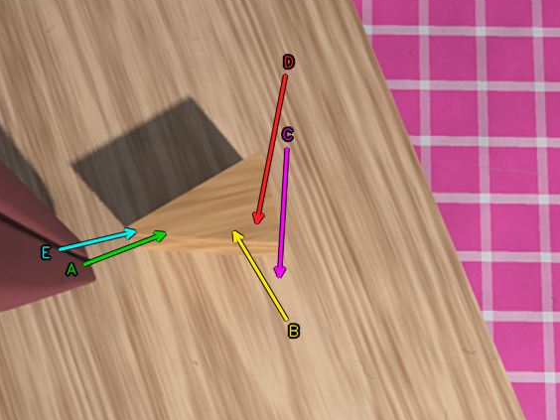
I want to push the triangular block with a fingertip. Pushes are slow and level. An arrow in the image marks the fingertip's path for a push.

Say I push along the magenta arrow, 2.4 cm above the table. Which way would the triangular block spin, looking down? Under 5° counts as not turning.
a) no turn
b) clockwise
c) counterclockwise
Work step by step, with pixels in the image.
The push goes from (286, 148) to (279, 276).
In the image, it goes mostly down.
The center of mass is at (225, 219).
The push's line passes right of the center of mass.
Pushing down, right of the center of mass, turns it clockwise.
Answer: b
